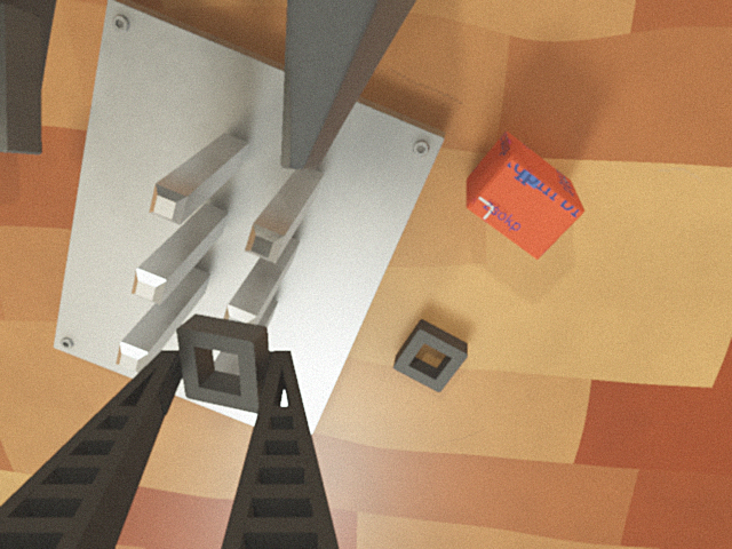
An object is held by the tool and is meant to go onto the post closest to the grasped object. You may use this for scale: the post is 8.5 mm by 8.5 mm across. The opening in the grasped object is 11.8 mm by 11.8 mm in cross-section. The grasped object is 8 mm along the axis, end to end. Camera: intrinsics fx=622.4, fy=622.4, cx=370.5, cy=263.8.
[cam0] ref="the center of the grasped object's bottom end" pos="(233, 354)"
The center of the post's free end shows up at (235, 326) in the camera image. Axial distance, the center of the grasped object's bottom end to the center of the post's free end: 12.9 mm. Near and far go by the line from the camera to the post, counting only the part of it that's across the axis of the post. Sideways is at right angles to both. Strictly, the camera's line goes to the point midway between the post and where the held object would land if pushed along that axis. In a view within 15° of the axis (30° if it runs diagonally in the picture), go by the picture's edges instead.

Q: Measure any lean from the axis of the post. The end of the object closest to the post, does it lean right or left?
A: It leans right.

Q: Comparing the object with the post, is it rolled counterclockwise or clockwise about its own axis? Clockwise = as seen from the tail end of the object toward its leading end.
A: Counterclockwise

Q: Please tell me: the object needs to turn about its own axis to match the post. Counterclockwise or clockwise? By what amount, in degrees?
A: Clockwise, 21°

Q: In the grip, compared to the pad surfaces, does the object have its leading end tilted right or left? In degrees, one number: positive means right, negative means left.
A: +18
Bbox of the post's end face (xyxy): [225, 316, 246, 336]
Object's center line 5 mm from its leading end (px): (223, 365)
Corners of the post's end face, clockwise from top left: (229, 316), (246, 322), (241, 336), (225, 329)
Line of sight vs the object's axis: 44°
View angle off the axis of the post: 38°
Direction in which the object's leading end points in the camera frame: [0.31, -0.39, 0.87]
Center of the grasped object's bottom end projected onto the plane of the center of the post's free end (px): (249, 327)
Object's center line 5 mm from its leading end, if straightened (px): (226, 366)
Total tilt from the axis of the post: 10°
